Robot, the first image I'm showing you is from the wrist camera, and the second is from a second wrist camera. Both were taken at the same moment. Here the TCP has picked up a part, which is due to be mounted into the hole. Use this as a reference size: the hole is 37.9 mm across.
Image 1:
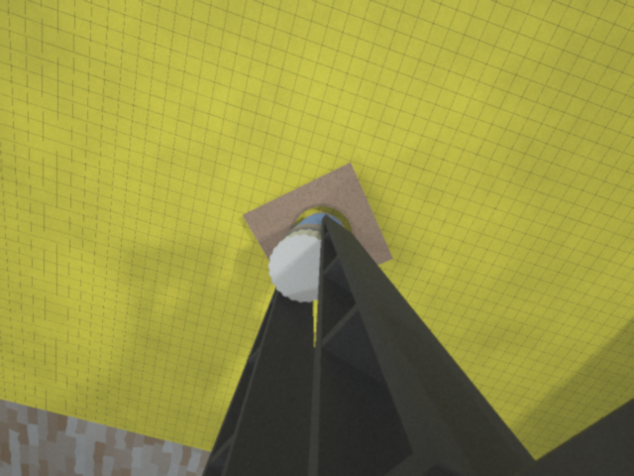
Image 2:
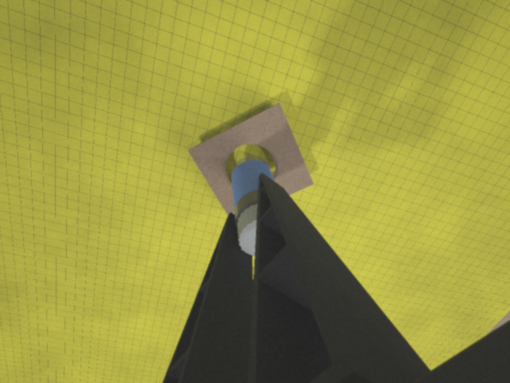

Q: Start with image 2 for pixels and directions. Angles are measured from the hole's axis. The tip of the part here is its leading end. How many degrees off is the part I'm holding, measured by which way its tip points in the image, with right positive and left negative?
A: -4°
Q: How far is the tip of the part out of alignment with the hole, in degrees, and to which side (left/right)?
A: 4 degrees, left
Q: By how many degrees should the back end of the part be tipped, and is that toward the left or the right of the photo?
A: 4°, toward the left.
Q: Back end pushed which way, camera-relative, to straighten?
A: Toward the camera.
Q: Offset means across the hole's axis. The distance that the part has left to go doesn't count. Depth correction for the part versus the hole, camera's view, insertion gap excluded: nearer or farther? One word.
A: nearer
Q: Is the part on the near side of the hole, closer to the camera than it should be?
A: No
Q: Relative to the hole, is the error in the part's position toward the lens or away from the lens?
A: Away from the lens
